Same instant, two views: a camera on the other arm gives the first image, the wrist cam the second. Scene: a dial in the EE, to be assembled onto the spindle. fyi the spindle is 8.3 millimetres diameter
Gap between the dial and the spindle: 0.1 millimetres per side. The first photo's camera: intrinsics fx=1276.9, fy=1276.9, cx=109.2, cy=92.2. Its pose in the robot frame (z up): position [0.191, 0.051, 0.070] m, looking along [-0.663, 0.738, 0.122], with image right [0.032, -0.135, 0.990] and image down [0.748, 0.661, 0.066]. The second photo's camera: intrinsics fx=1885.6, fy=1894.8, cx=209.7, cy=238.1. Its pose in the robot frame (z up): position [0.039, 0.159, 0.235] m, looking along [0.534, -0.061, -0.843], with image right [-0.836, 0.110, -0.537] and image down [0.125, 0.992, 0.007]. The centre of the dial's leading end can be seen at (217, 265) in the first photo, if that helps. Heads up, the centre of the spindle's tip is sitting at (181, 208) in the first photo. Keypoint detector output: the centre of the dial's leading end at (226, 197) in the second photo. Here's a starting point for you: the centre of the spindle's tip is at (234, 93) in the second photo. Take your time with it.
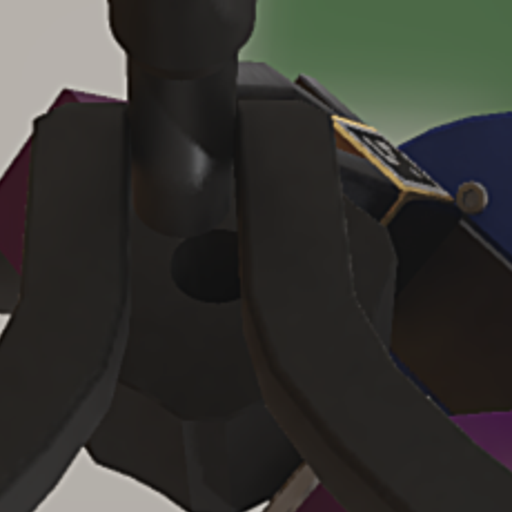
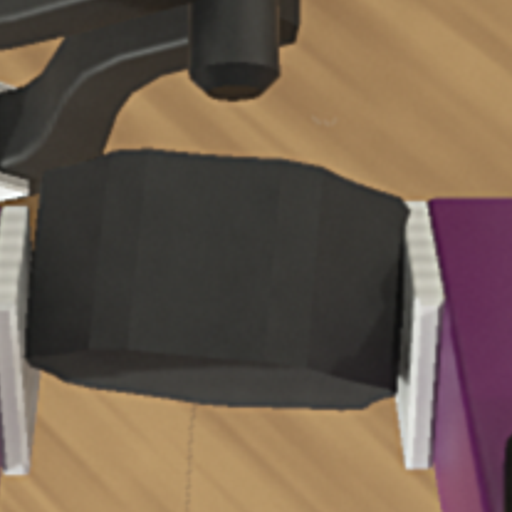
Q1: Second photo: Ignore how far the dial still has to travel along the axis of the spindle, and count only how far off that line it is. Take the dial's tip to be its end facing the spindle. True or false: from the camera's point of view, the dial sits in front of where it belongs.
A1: True
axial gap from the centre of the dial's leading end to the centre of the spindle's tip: 10 mm
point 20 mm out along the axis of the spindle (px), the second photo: (238, 313)
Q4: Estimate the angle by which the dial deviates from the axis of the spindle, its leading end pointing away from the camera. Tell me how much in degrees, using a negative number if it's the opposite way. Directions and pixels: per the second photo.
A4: -0.2
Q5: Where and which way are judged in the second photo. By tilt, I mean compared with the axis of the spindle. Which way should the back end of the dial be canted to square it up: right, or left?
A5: It should be canted right.
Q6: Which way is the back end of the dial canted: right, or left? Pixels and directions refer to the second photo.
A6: It's canted left.
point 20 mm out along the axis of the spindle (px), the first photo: (181, 332)
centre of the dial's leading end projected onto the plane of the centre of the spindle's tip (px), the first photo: (219, 196)
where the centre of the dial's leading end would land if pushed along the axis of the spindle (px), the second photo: (224, 83)
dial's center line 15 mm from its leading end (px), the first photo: (223, 361)
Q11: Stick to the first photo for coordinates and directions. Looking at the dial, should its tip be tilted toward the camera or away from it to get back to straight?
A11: toward
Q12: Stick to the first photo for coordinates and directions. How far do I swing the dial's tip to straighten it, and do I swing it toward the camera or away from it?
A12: 5.0°, toward the camera
